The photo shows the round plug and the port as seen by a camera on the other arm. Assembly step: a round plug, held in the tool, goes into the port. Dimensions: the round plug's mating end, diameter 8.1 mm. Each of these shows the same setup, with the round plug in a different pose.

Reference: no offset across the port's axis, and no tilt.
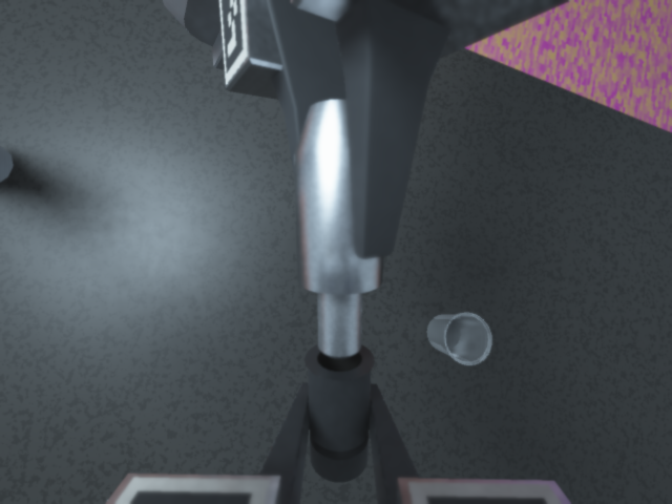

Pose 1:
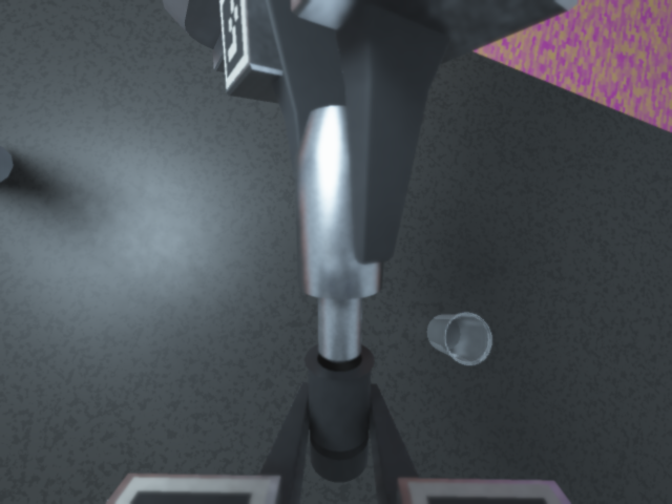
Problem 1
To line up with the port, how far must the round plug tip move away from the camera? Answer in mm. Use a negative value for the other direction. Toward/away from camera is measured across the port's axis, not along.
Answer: 0

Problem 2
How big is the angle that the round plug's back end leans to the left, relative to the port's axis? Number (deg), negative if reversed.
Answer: 0
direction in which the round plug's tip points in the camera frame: [0.00, 0.98, 0.22]
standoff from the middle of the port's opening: 1 mm

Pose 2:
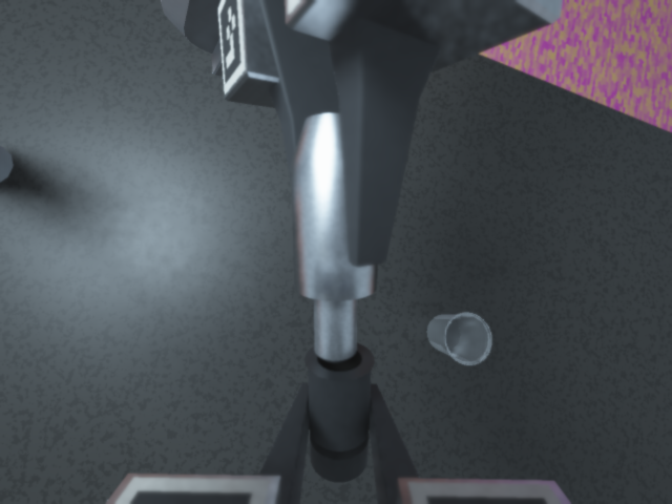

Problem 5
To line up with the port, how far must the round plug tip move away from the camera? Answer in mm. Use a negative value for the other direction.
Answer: -1

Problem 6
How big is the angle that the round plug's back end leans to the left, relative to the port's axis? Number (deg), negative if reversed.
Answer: 0
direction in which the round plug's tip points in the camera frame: [0.00, 0.98, 0.22]
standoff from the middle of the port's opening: 0 mm

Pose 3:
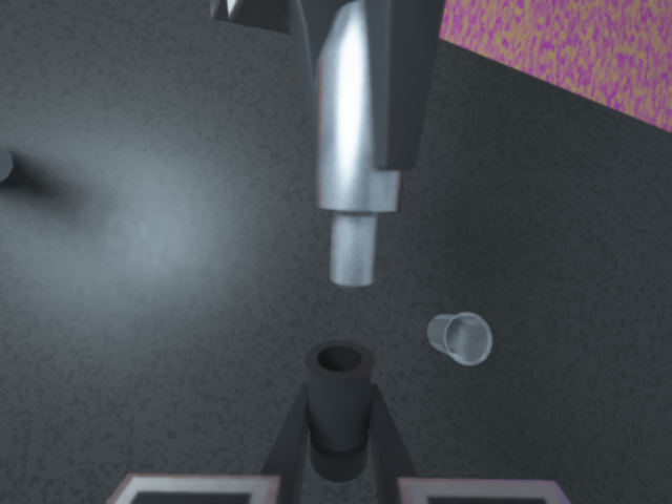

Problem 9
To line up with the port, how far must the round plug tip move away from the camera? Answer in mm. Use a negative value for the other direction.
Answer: -1

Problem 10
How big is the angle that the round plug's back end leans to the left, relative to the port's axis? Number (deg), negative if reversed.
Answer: -2
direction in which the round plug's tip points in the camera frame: [-0.04, 0.98, 0.22]
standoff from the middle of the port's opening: 14 mm

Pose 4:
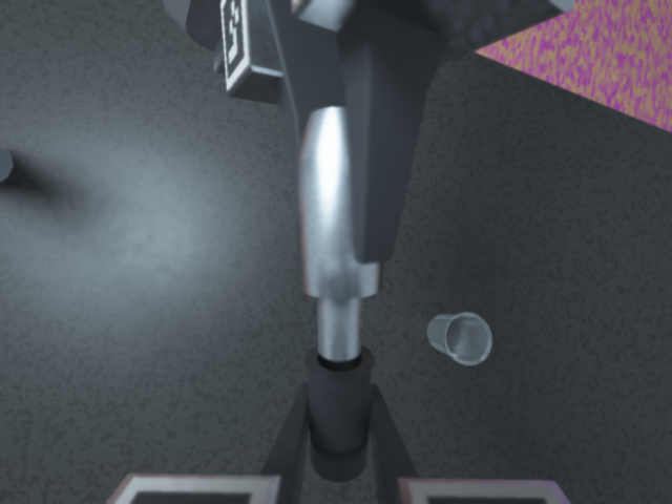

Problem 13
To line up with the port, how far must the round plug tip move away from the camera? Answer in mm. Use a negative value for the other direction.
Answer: 0

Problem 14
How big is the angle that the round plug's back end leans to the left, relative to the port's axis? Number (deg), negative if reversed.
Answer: 0
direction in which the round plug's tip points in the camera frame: [0.00, 0.98, 0.21]
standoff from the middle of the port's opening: 1 mm

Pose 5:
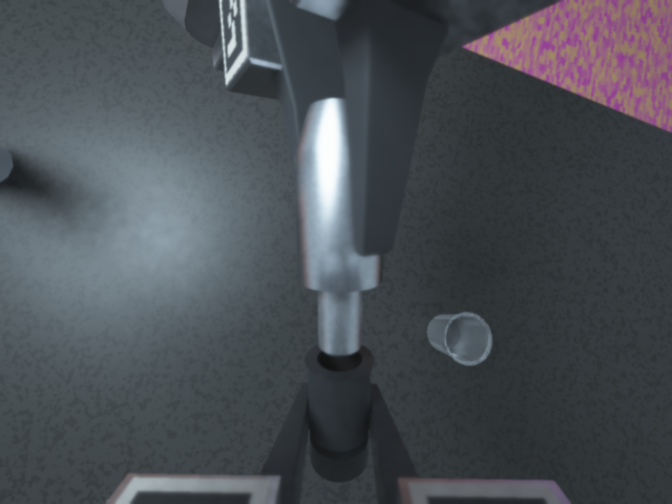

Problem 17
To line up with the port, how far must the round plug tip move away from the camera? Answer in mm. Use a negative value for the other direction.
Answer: 0

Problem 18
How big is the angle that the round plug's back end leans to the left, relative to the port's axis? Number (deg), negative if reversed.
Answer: 0
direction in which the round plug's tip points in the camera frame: [0.00, 0.98, 0.21]
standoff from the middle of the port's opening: 2 mm
